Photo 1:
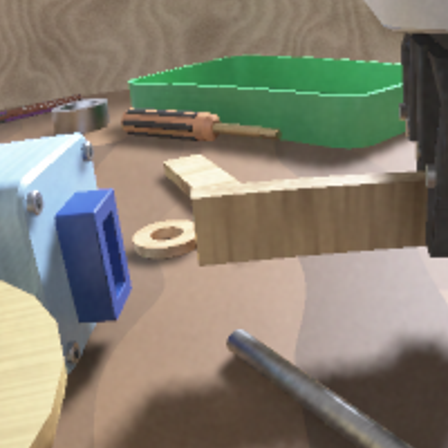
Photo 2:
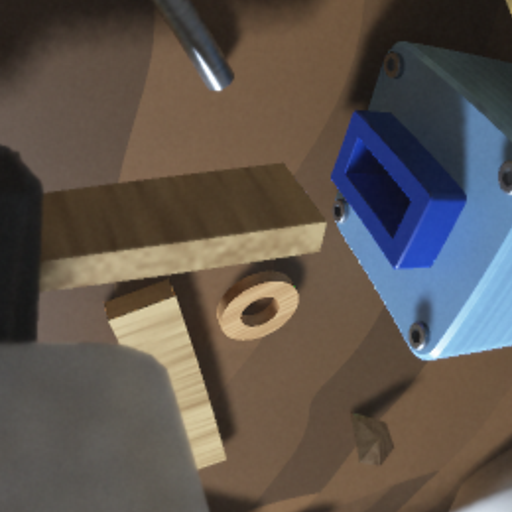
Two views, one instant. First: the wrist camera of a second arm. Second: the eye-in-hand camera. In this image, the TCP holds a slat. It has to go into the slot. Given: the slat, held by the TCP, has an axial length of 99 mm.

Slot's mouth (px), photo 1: [114, 254]
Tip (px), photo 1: [194, 227]
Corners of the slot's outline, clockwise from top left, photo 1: [112, 210], [125, 282], [117, 298], [102, 223]
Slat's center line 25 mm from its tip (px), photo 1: [301, 217]
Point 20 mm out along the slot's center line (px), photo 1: [196, 249]
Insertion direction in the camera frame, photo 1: [-0.99, 0.03, 0.10]
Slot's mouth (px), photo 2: [375, 185]
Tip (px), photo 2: [302, 205]
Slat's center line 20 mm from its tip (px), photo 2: [194, 219]
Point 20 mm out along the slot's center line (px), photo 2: [290, 184]
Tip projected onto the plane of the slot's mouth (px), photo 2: [388, 205]
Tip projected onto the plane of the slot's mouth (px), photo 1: [111, 233]
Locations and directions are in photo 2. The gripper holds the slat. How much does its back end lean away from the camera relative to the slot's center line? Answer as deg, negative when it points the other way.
5.6
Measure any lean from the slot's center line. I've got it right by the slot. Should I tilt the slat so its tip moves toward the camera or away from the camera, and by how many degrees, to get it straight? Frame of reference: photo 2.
Tip away from the camera, 5.6°
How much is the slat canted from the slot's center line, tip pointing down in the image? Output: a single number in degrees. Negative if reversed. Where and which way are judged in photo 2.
-6.4
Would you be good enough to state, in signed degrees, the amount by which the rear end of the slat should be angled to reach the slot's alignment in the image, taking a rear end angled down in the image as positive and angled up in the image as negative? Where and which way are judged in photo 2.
-6.4°
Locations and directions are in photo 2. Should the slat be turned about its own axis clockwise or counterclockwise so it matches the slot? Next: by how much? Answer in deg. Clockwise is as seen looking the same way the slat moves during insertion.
2.9° clockwise
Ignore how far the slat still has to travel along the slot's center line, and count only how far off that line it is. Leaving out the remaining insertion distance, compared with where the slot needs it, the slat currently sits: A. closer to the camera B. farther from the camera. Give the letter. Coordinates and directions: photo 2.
A
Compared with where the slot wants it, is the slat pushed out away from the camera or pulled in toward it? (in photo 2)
Pulled in
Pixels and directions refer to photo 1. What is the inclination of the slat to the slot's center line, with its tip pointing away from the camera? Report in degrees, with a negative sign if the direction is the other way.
-8.0
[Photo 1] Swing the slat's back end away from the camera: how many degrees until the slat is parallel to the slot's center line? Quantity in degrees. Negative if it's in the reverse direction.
-8.0
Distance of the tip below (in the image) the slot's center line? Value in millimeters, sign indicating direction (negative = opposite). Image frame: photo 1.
-5.0
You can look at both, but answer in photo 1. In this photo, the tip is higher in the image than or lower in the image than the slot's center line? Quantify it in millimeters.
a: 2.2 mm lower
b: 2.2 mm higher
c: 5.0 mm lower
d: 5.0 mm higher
d
